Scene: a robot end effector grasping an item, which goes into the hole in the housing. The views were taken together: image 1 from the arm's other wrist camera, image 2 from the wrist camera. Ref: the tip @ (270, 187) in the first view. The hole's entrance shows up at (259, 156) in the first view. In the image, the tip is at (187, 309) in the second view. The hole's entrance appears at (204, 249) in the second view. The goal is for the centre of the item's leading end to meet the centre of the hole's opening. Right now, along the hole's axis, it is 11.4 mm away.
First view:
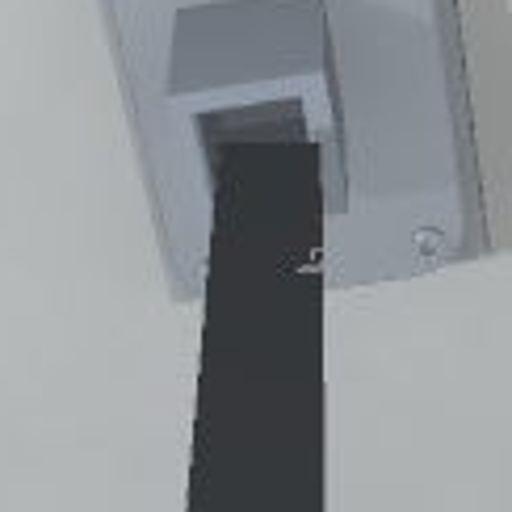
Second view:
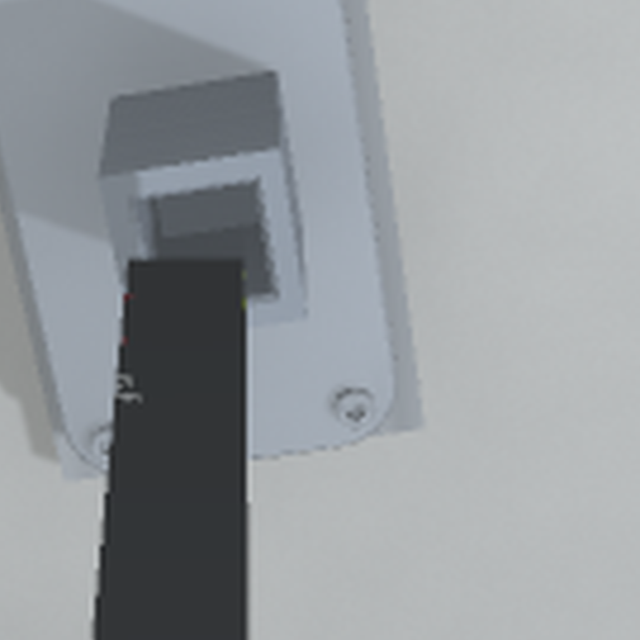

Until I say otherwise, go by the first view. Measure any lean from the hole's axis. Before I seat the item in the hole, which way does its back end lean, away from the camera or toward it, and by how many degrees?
Toward the camera, by 1.9 degrees.

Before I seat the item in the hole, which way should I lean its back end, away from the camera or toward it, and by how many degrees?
Away from the camera, by 1.9 degrees.

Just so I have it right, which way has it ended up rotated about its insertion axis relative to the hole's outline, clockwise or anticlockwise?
Clockwise

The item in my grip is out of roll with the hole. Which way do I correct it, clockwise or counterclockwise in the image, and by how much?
Counterclockwise, by 9.6°.

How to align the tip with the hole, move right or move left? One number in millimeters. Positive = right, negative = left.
-1.5

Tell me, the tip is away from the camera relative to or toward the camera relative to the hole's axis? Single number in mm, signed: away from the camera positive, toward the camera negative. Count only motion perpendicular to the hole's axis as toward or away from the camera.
-1.9

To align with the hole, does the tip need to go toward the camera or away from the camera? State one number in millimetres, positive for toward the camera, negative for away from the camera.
-1.9
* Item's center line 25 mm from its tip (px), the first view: (267, 293)
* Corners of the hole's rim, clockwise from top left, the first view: (197, 117), (301, 100), (319, 194), (217, 209)
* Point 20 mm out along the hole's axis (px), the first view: (256, 238)
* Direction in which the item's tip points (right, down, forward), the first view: [0.00, -0.57, 0.82]
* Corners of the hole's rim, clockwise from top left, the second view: (134, 202), (254, 183), (273, 296), (156, 314)
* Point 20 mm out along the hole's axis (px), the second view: (200, 327)
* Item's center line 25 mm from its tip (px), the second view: (182, 427)
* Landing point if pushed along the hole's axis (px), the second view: (189, 266)
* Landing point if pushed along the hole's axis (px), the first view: (271, 142)
